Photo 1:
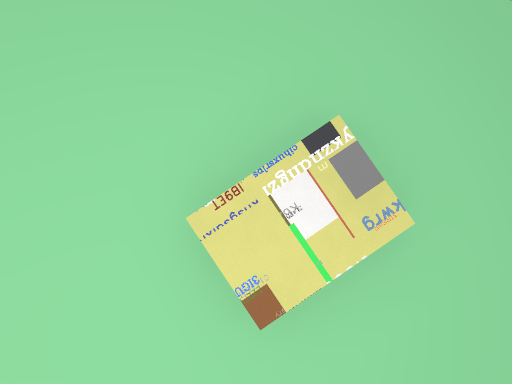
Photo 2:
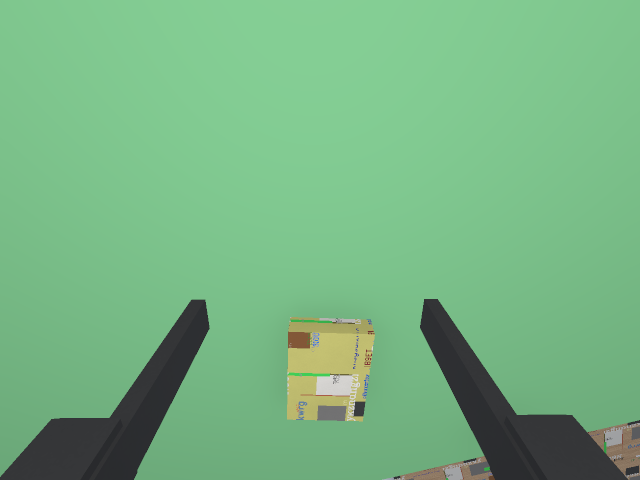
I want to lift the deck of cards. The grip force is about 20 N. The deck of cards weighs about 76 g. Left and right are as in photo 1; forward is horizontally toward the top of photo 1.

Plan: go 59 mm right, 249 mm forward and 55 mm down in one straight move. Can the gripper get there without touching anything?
Yes
